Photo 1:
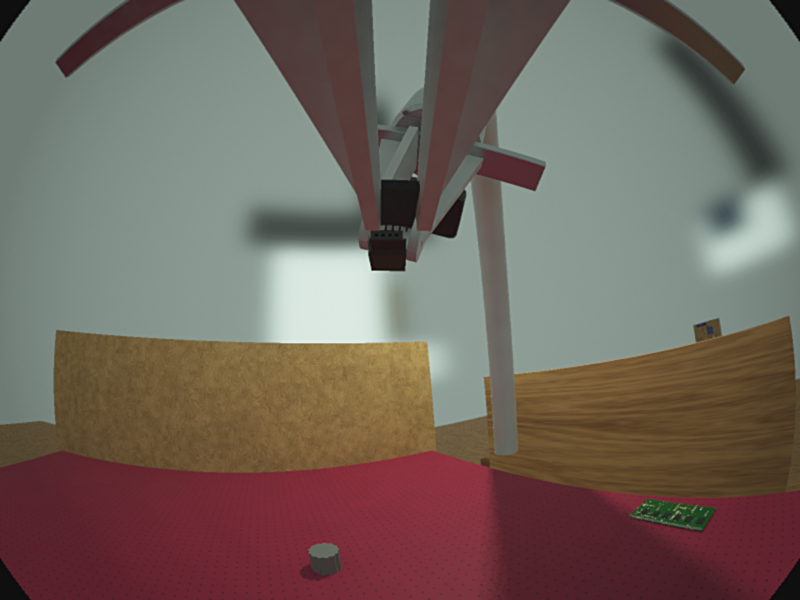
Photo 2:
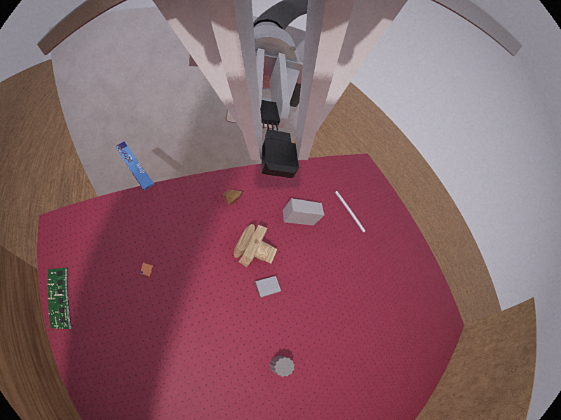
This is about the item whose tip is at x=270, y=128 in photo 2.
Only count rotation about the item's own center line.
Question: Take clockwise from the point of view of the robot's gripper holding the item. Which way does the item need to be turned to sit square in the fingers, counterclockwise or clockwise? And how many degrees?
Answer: 0°
